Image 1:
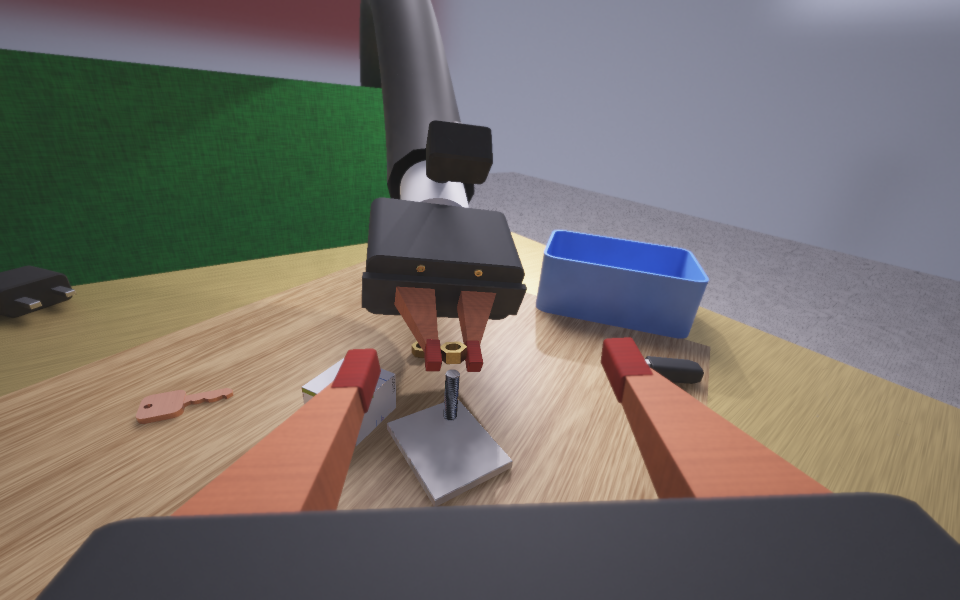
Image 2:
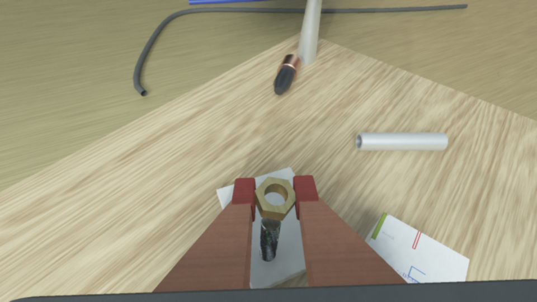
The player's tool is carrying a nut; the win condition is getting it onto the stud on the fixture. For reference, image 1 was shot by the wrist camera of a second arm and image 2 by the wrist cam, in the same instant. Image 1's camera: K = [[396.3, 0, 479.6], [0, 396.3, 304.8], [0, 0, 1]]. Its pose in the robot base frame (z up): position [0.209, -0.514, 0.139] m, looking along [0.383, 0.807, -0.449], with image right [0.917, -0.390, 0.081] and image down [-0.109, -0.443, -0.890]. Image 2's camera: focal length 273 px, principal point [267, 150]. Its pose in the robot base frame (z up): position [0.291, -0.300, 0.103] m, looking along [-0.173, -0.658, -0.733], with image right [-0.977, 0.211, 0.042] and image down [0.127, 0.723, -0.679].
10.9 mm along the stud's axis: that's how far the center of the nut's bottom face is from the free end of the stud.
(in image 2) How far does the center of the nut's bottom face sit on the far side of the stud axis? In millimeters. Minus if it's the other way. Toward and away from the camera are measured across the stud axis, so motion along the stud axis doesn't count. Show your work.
Image 2: lower end at [273, 202], stud at [271, 221]
Image 1: lower end at [453, 358], stud at [452, 373]
Let g be the gap along the axis, d the offset away from image 2's camera, and s the offset to the right in image 2
s ≈ 0.3 mm
In image 2 it looks 6.6 mm out along the axis: 0.48 g + 0.88 d = 6.6
In image 1 it looks 7.7 mm out along the axis: 0.8 g - 0.6 d - 0.04 s = 7.7
Solving: g = 10.8 mm, d = 1.6 mm
Final answer: 1.6

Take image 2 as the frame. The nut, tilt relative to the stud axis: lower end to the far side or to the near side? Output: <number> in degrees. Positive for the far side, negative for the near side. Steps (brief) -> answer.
If it were straight, the nut would be seen about 32° from end-on
It's seen about 25° from end-on
Its tail end leans 32 - 25 = 7° to the near side, so its lower end points to the far side
Final answer: 7

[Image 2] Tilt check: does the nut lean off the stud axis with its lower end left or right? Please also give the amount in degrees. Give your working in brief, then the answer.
Lower end at [273, 202]
10 mm back along its center line: [277, 189]
If it were straight, that would be at [275, 186]
The difference has a component of 2.2 px right
At about 3.01 px/mm, that's 2.2 / 3.01 = 0.7 mm
Its tail end leans asin(0.7 / 10) = 4° that way, so its lower end points left
Final answer: Left, 4°
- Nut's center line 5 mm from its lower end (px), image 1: [453, 350]
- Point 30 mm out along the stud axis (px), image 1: [455, 325]
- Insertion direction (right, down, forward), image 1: [-0.08, 0.89, 0.45]
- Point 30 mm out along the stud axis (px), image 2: [276, 173]
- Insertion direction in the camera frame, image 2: [-0.04, 0.68, 0.73]
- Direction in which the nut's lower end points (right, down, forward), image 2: [-0.10, 0.58, 0.81]
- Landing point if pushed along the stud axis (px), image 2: [272, 217]
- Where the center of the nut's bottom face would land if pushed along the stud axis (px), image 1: [452, 375]
